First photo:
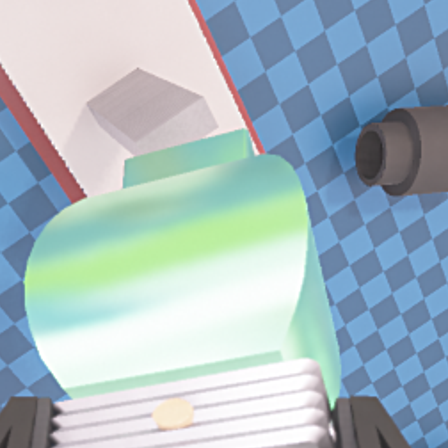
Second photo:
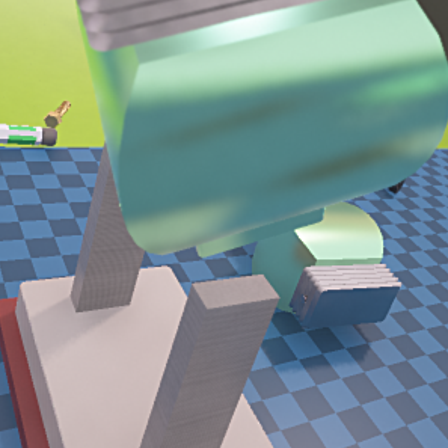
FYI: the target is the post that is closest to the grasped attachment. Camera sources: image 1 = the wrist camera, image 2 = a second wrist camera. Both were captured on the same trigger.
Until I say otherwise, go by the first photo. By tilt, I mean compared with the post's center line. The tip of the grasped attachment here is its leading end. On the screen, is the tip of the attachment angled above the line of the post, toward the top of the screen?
Yes

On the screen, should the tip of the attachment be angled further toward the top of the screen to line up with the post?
No

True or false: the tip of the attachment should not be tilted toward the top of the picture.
True

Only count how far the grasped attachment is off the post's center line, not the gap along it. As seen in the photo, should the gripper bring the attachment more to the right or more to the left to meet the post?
It should bring it more to the right.

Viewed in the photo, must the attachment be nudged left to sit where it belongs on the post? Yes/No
No

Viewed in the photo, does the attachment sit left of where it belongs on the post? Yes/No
Yes

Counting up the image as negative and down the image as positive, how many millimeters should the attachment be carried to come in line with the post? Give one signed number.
-3.4 mm

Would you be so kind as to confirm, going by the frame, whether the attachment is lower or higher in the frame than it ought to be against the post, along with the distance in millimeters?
Lower, 3.4 mm

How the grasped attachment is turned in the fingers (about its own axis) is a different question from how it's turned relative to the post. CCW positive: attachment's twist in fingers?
+17°

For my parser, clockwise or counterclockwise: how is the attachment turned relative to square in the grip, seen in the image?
counterclockwise

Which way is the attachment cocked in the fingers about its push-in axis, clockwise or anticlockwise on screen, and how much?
anticlockwise, 17°

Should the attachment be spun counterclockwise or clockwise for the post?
Counterclockwise

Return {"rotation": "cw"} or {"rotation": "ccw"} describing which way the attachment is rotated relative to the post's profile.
{"rotation": "cw"}

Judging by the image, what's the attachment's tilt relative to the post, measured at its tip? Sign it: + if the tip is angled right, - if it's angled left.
16°

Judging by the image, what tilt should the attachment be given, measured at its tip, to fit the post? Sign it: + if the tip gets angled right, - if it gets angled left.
-16°

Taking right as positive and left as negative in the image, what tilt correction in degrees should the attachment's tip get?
-16°
